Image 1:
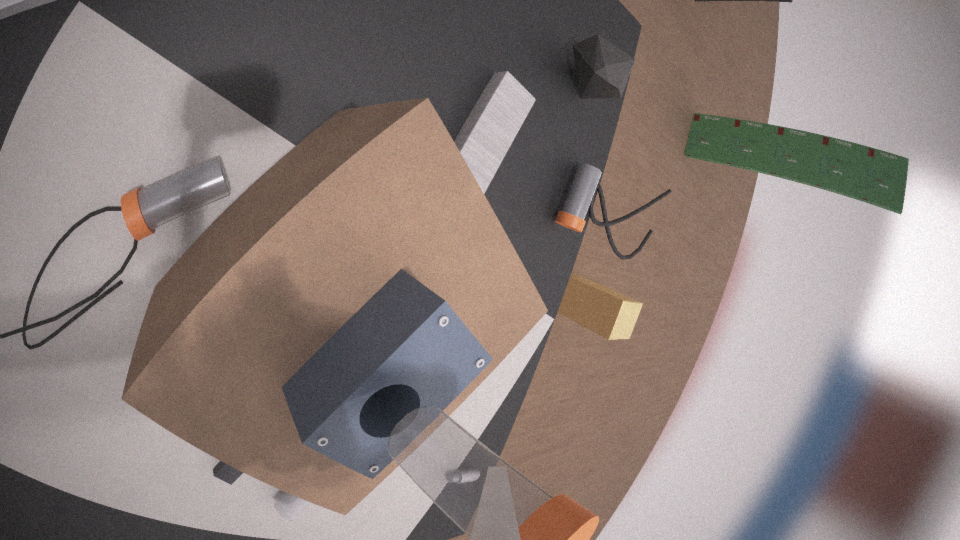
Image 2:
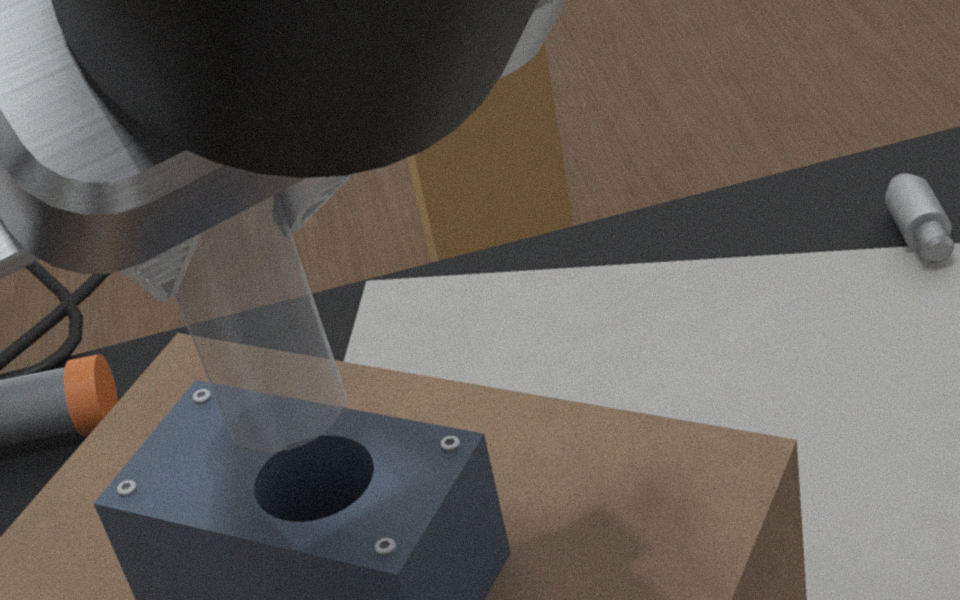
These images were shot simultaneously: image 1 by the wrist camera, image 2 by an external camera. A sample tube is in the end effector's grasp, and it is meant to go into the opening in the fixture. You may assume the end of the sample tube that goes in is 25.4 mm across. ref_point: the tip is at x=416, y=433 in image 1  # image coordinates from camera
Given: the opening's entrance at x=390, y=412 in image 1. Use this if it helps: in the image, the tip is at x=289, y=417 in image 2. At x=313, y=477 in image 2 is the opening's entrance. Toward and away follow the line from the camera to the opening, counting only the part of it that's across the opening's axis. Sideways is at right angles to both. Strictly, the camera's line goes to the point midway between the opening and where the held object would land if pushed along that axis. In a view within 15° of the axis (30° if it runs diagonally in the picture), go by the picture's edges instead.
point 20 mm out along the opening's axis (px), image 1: x=415, y=444
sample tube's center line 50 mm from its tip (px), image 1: x=515, y=521
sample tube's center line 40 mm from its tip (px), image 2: x=230, y=257
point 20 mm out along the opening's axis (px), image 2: x=291, y=407
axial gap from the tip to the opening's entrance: 15.6 mm
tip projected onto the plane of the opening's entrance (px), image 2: x=306, y=470
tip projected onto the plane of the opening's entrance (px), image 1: x=397, y=409

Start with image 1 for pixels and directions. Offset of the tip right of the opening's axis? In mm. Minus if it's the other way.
2.8

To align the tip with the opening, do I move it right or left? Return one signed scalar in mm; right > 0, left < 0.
-2.8

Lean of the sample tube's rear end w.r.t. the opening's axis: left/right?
right

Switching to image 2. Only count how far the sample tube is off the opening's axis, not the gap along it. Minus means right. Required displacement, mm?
-1.1 mm

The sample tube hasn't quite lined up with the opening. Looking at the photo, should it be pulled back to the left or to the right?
It should be pulled back to the right.

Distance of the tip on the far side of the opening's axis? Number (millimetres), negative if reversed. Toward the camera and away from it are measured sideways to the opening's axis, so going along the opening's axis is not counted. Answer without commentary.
2.7

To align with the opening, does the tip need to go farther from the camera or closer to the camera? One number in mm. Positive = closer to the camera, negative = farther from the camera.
2.7
